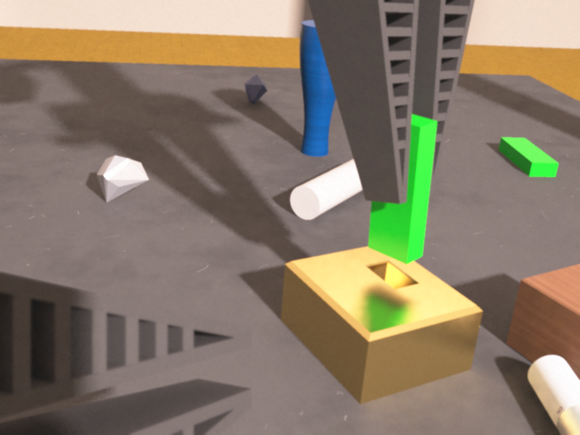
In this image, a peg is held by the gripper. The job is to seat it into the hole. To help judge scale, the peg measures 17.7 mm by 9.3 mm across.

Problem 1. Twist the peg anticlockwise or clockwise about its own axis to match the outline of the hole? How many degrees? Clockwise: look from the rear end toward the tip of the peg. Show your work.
Across its tip, its midline runs from (375, 243) to (414, 260)
Matched to the hole, that would run from (380, 241) to (409, 262)
So it's rolled about 17° anticlockwise
Final answer: 17 deg clockwise
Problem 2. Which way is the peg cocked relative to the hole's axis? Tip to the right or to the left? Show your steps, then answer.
Tip at (394, 251)
10 mm back along its center line: (397, 227)
If it were straight, that would be at (398, 227)
The difference has a component of 1.3 px to the left
At about 2.8 px/mm, that's 1.3 / 2.8 = 0.5 mm
Its rear end leans asin(0.5 / 10) = 3° that way, so its tip points to the right
Final answer: Right
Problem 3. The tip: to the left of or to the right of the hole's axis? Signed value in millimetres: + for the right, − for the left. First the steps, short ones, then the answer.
Tip at (394, 251), hole at (391, 274)
Gap along the axis ≈ 10.0 mm
Pushed straight in, it lands at (391, 275)
Its miss has a component of 0.3 px to the right
Scale that way ≈ 2.71 px/mm
Offset = 0.3 / 2.71 = 0.1 mm
Final answer: 0.1
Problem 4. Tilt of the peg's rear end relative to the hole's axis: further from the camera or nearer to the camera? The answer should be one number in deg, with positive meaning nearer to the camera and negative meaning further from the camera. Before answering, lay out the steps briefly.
If it were straight, the peg would be seen about 64° from end-on
It's seen about 62° from end-on
Its rear end leans 64 - 62 = 2° nearer to the camera, so its tip points further from the camera
Final answer: 2
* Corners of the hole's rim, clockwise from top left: (366, 265), (387, 260), (417, 283), (395, 288)
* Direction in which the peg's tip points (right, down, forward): [-0.02, 0.90, 0.43]
